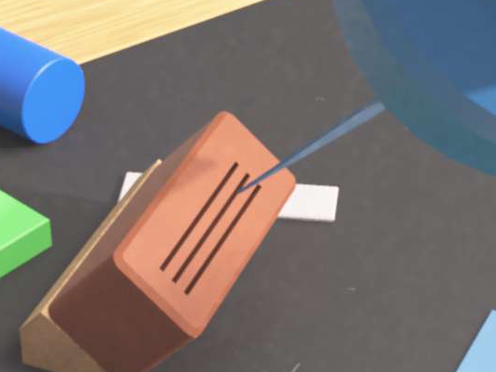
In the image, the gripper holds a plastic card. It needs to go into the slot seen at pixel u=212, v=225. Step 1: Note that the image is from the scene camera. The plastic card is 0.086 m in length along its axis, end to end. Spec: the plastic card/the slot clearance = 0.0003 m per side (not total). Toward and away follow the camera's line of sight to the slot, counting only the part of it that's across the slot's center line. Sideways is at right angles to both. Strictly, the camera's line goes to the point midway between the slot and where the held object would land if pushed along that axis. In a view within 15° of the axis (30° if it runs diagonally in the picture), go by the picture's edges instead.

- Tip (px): (307, 153)
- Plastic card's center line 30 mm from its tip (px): (373, 108)
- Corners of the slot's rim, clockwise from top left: (245, 173), (249, 177), (176, 282), (172, 278)
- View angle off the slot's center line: 48.4°
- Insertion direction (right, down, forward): [-0.57, 0.42, 0.71]
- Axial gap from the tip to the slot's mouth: 44 mm
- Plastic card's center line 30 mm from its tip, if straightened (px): (382, 94)
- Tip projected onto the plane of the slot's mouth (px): (209, 228)
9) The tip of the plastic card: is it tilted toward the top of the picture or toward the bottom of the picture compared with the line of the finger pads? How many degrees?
0.0°
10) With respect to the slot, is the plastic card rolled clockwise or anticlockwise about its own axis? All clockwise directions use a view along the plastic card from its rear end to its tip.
Clockwise
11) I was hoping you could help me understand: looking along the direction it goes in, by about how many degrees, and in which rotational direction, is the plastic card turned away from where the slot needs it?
17.4° clockwise
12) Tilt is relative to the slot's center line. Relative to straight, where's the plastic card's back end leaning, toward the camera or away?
It's leaning toward the camera.
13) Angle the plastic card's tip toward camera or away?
toward
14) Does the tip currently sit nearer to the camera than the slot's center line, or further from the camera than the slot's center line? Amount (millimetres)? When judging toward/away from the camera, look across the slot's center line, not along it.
Nearer, 2 mm
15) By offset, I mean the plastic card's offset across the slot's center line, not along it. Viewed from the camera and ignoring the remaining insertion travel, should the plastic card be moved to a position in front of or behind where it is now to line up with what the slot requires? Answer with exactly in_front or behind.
behind
